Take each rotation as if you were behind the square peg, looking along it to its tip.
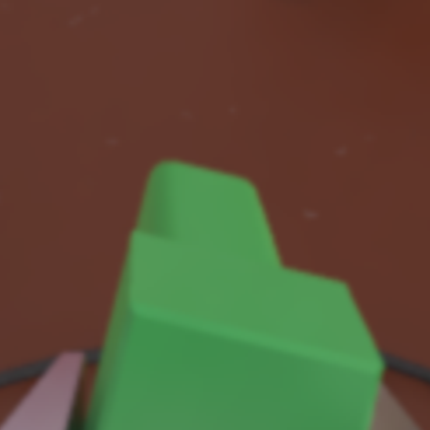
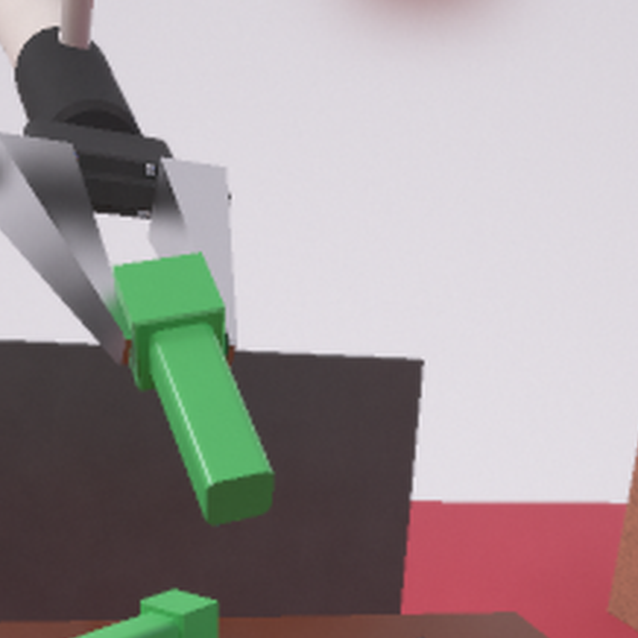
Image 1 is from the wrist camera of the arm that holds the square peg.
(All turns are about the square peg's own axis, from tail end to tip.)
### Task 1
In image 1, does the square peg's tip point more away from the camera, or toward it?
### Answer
away
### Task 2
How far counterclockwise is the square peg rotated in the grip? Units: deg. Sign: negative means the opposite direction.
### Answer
-14
